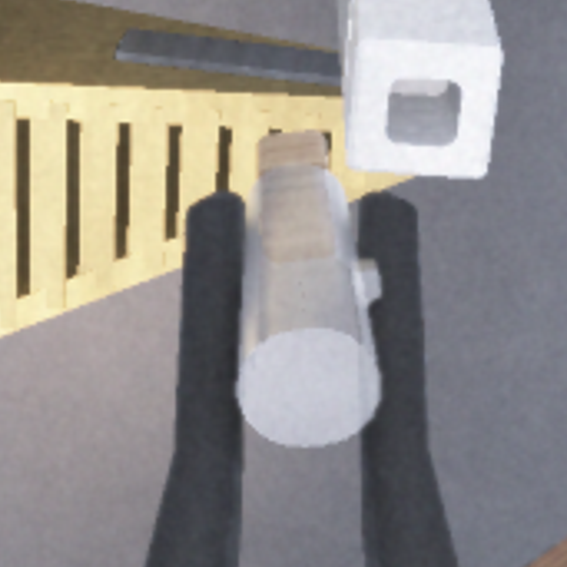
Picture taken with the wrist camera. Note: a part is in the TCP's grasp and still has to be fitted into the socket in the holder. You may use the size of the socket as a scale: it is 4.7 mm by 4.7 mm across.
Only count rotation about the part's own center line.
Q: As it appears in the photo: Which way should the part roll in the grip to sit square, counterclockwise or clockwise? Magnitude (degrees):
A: Clockwise, 6.5°
